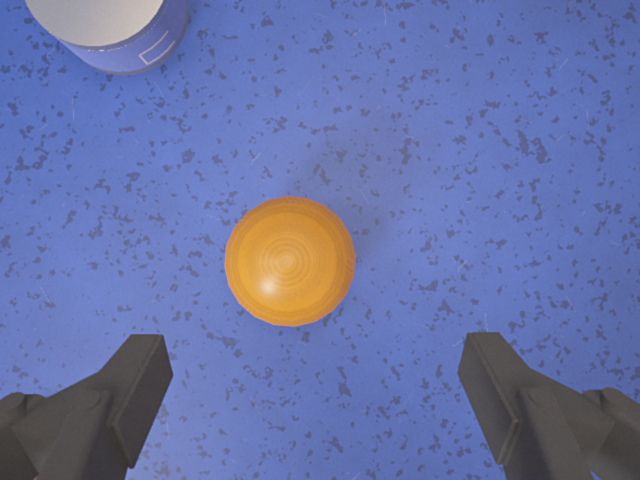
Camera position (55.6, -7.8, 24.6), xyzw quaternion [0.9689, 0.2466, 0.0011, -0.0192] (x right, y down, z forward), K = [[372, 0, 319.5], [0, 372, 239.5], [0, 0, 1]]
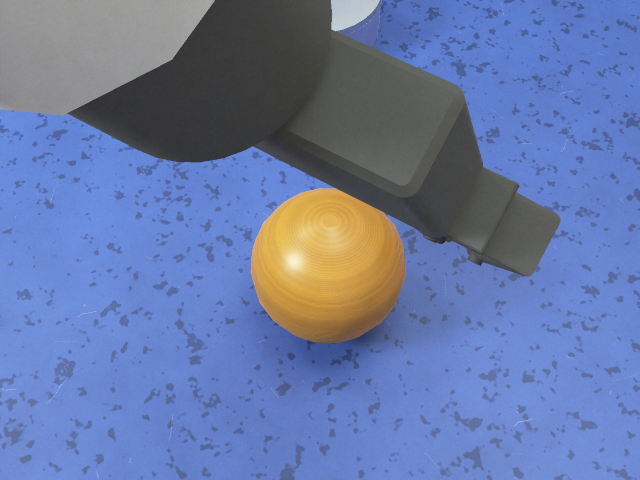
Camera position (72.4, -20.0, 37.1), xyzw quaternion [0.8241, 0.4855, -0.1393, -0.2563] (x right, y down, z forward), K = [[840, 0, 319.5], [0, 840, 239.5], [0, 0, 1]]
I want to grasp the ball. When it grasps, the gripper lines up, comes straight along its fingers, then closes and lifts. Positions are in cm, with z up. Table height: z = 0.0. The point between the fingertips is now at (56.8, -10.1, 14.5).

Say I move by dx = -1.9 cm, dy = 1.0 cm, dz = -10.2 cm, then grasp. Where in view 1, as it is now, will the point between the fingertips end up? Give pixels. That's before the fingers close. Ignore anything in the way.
(294, 269)

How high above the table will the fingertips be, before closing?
4.3 cm

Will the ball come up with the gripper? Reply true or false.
true
